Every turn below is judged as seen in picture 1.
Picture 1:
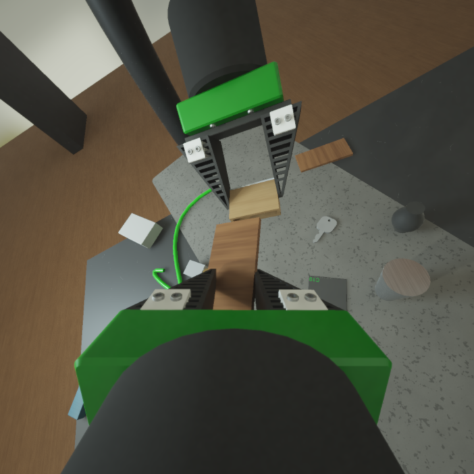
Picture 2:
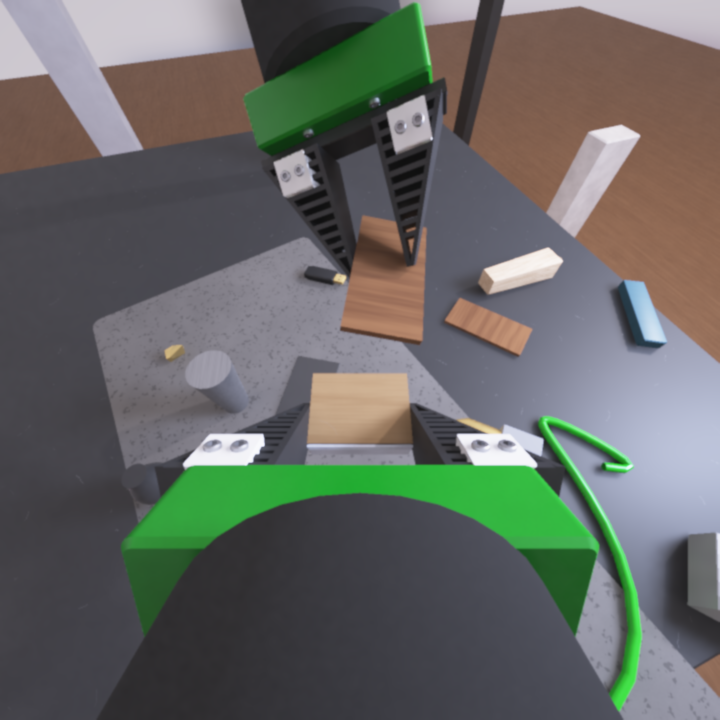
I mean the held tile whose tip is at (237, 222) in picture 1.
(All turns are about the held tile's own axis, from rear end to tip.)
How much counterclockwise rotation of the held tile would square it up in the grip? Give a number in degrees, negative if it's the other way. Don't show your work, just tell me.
-29
